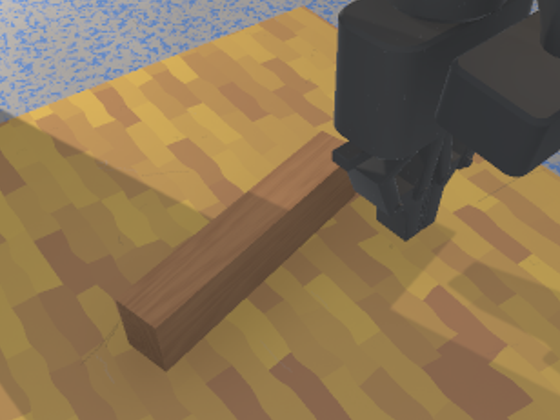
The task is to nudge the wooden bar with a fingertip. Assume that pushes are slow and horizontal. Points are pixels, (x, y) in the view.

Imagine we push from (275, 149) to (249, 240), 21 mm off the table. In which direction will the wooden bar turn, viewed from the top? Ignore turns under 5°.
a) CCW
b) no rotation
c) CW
c
